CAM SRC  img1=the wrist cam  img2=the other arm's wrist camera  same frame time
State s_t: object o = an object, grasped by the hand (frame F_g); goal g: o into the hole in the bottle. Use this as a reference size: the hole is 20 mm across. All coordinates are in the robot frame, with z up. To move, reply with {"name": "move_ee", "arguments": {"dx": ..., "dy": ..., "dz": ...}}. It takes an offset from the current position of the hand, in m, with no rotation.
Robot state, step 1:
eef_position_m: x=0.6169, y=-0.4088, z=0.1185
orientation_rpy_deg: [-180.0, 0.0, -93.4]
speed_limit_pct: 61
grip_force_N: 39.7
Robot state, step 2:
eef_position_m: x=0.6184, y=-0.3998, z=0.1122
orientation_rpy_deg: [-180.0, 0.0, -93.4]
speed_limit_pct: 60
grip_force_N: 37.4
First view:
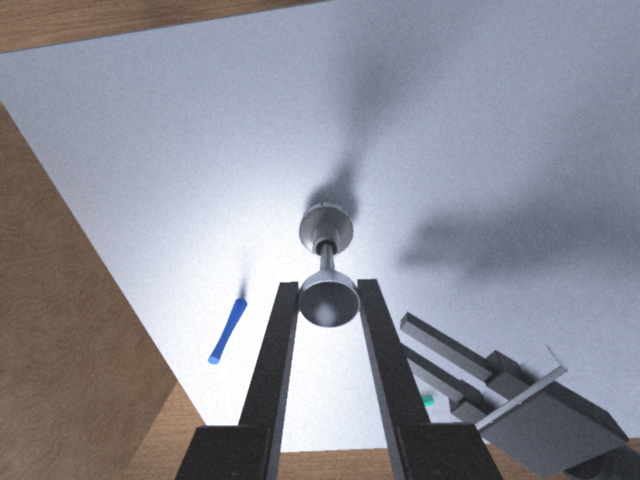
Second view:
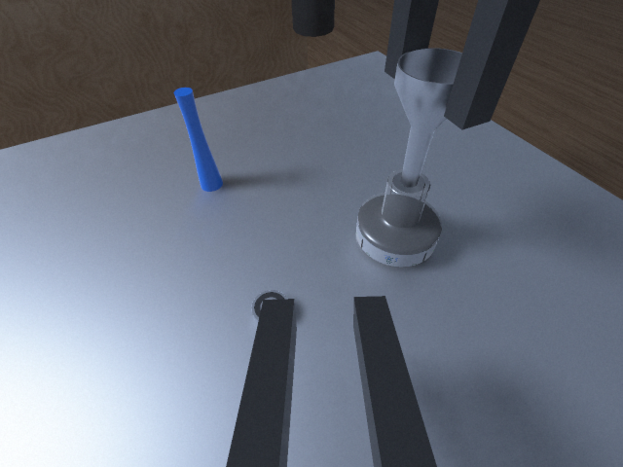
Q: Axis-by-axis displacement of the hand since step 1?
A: x=0.0015, y=0.0090, z=-0.0063
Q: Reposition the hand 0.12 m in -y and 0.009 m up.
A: {"name": "move_ee", "arguments": {"dx": 0.0000, "dy": -0.1200, "dz": 0.0090}}
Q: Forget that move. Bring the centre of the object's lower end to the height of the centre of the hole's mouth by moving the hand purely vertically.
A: {"name": "move_ee", "arguments": {"dx": 0.0000, "dy": 0.0000, "dz": -0.0001}}
